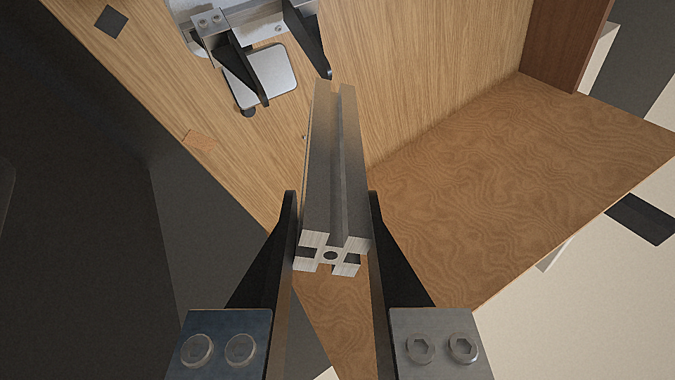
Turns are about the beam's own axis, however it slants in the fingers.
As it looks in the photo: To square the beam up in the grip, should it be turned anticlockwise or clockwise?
anticlockwise
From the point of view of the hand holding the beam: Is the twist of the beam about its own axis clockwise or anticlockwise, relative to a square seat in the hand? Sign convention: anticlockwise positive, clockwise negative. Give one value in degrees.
-13.4
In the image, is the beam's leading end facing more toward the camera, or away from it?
away
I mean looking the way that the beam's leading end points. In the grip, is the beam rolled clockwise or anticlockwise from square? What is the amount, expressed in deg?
clockwise, 13.4 degrees
